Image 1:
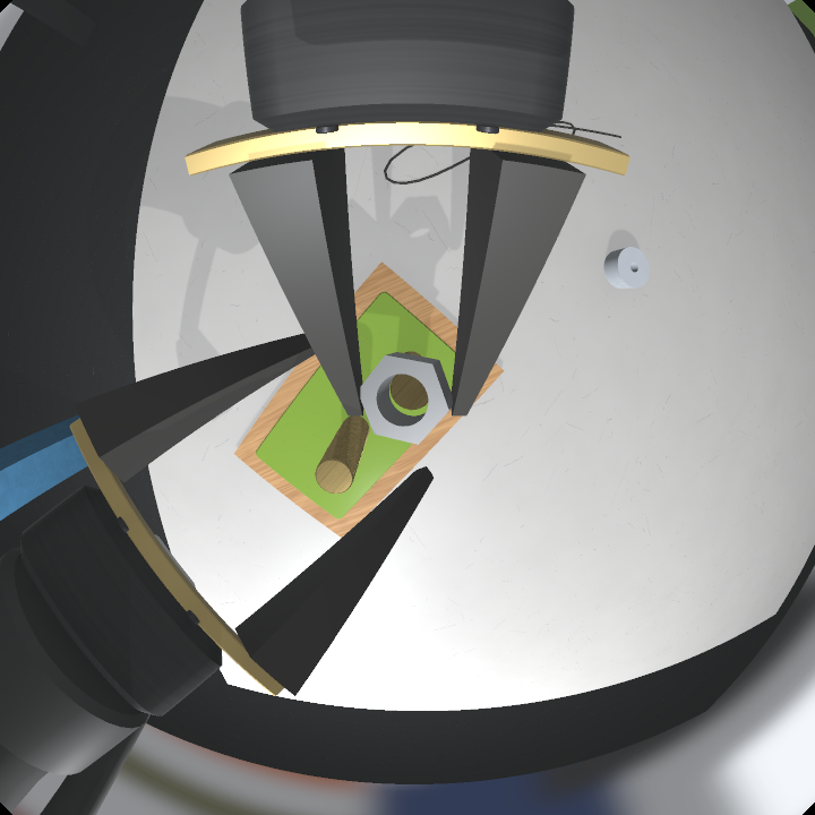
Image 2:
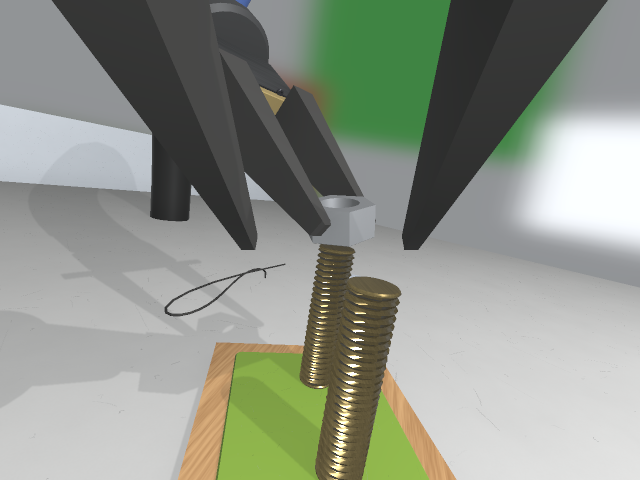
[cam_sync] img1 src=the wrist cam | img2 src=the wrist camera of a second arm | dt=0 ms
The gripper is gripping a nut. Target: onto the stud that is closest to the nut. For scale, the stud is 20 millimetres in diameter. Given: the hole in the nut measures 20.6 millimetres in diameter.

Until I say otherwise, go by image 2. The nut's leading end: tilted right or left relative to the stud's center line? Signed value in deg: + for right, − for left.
9
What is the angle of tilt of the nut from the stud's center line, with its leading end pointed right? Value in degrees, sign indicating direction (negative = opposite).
9
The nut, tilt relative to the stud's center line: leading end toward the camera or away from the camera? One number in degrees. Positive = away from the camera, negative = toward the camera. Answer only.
11
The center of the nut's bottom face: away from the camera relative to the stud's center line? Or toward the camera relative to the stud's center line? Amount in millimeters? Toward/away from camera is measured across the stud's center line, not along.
0.1 mm away
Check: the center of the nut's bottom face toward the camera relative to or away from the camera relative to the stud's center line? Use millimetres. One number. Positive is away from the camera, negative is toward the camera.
0.1
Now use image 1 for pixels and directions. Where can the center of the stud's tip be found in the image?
[411, 389]
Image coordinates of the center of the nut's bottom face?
[412, 392]
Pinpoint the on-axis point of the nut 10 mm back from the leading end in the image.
[406, 397]
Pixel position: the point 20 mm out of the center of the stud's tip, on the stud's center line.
[412, 399]
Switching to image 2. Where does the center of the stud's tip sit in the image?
[337, 247]
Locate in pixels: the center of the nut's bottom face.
[339, 234]
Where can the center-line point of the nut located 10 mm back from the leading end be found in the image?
[339, 215]
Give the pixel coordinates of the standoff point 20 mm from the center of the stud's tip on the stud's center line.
[343, 209]
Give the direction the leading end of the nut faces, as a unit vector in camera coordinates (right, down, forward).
[0.01, 0.93, 0.36]
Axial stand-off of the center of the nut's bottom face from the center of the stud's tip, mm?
7.0 mm
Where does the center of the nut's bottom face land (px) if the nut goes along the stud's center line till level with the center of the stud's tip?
[337, 247]
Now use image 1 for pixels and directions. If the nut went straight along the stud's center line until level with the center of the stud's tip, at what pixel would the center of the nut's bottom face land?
[412, 389]
